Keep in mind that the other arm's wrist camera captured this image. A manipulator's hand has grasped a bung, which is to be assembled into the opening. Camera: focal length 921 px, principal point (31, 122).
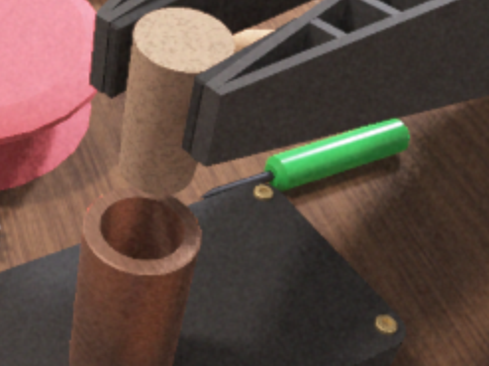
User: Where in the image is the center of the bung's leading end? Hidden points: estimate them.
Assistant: (156, 166)
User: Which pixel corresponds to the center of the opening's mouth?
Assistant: (142, 227)
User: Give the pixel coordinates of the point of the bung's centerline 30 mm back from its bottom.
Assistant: (182, 47)
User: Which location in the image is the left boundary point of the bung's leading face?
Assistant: (119, 159)
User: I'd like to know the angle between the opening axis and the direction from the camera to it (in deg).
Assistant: 43°
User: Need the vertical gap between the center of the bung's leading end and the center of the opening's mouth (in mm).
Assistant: 13 mm
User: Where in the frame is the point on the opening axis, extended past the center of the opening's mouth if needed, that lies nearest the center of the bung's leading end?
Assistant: (149, 181)
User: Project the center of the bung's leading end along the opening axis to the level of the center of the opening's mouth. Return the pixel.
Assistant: (148, 212)
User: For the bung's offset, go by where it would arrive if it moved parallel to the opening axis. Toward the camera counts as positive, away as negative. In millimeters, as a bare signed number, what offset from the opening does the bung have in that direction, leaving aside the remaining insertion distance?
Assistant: -4
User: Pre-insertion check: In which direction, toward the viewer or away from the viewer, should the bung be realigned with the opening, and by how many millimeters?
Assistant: Toward the viewer, 4 mm
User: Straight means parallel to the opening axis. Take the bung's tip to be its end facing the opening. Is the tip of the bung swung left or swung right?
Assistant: It's swung left.
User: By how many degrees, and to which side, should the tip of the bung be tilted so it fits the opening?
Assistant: 2° to the right
